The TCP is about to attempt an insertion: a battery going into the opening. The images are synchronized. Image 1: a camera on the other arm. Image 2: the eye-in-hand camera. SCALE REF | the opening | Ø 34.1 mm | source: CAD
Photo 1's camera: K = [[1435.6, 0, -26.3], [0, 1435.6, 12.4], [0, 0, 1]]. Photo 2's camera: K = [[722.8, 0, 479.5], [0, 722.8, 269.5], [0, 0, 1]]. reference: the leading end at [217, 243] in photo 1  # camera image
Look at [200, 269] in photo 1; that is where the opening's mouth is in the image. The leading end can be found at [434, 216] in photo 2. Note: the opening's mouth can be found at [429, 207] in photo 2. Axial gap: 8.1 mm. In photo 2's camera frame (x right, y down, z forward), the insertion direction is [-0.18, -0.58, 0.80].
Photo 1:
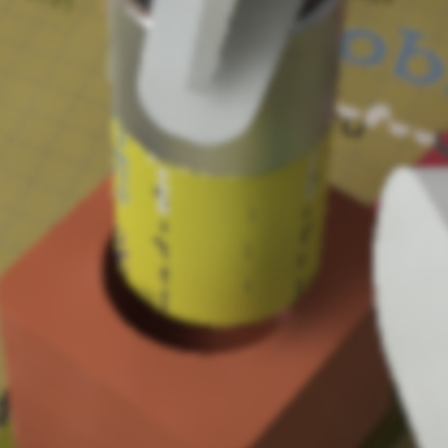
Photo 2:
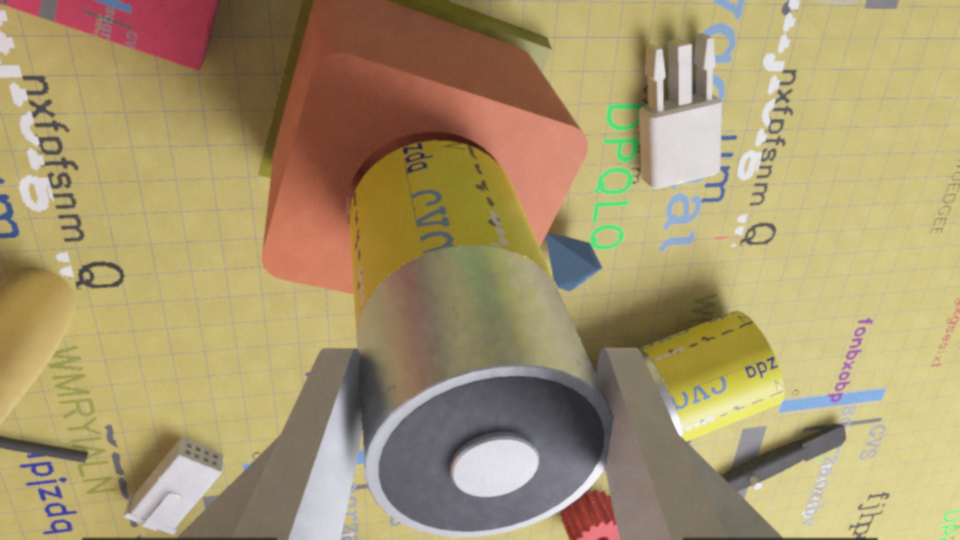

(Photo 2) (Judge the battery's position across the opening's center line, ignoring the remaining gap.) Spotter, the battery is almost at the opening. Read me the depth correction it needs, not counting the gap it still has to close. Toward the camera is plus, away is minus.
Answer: -3 mm
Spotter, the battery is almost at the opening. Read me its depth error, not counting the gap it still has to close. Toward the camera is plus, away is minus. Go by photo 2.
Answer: +3 mm
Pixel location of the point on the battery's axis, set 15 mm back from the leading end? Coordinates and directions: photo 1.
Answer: [219, 183]
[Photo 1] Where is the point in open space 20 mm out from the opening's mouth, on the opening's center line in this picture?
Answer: [202, 192]
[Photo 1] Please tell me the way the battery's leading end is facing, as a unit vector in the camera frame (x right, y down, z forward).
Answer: [0.09, 0.74, 0.67]
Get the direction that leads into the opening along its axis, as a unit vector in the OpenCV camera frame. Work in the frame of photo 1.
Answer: [0.09, 0.74, 0.67]
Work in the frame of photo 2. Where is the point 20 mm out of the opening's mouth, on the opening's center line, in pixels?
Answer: [442, 261]
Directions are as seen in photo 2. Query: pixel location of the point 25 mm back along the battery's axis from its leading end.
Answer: [452, 293]
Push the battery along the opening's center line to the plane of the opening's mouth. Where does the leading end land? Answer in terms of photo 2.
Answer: [429, 196]
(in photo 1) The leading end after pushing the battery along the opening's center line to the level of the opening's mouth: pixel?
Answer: [216, 273]
